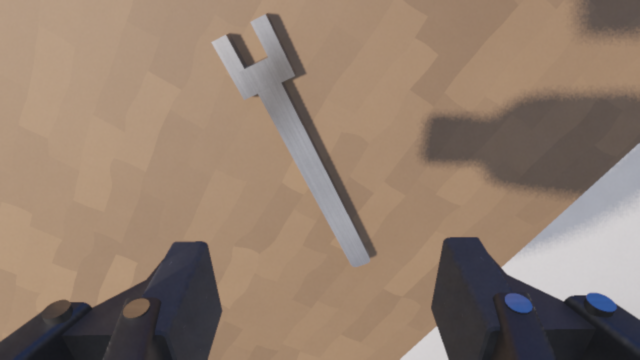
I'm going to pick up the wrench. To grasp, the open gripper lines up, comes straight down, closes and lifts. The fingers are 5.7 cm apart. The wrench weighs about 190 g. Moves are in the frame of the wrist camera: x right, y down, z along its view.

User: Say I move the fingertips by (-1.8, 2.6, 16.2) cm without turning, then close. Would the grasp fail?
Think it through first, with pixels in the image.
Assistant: Open fingertips: (256, 251) and (336, 250)
Their height above the table: 0.6 cm
Way in: a finger hits the wrench at (347, 238).
Answer: Yes.

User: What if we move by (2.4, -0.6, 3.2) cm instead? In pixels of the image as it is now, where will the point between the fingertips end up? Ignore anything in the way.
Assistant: (391, 233)

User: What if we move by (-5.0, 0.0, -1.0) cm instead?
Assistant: (110, 288)

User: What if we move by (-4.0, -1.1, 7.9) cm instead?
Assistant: (240, 209)
